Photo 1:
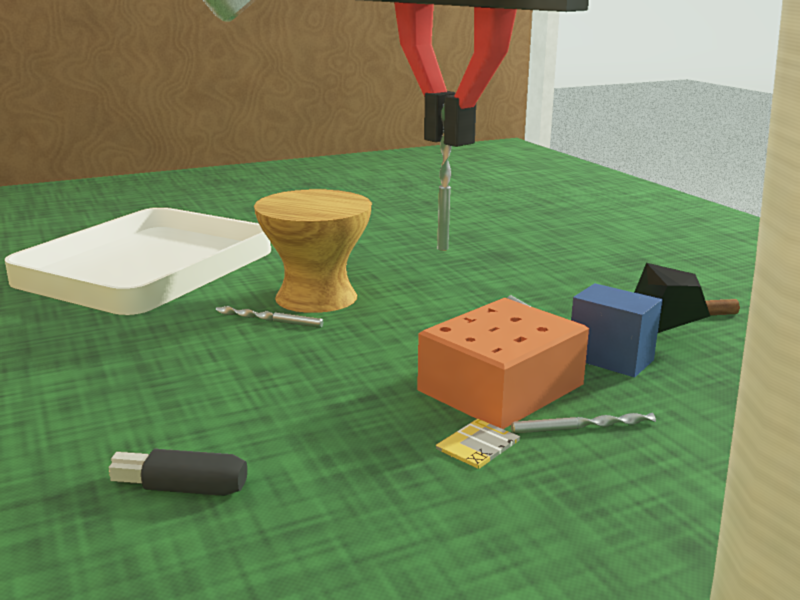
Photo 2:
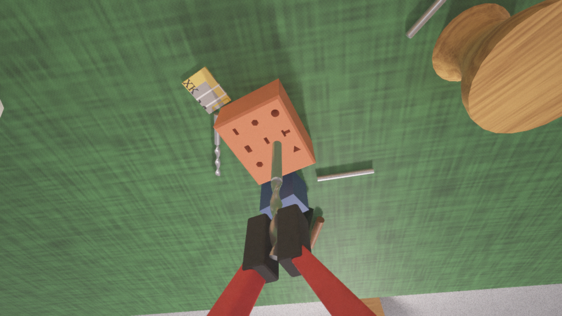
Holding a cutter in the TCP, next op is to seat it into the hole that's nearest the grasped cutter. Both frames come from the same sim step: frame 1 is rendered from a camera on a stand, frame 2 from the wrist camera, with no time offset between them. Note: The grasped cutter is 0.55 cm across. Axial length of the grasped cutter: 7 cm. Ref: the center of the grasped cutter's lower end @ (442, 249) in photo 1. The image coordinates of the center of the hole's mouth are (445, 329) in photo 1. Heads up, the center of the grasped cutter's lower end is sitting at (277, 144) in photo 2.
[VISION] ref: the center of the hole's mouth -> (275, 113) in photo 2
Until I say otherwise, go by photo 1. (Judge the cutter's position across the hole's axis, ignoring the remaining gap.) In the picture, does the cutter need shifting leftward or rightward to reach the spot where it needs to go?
It needs shifting rightward.

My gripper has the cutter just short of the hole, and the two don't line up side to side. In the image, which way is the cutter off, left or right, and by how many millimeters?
Left, 2.3 mm
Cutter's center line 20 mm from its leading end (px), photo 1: (443, 209)
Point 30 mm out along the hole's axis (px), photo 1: (446, 273)
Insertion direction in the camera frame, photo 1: [-0.01, 0.93, 0.37]
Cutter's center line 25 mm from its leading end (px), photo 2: (276, 172)
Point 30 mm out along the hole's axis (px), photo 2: (274, 135)
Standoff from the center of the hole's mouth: 41.9 mm
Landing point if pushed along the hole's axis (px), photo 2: (277, 110)
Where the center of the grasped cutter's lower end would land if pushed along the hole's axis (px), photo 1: (440, 328)

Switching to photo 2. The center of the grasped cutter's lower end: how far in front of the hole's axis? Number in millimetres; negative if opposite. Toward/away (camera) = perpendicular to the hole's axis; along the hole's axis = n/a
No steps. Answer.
1.9
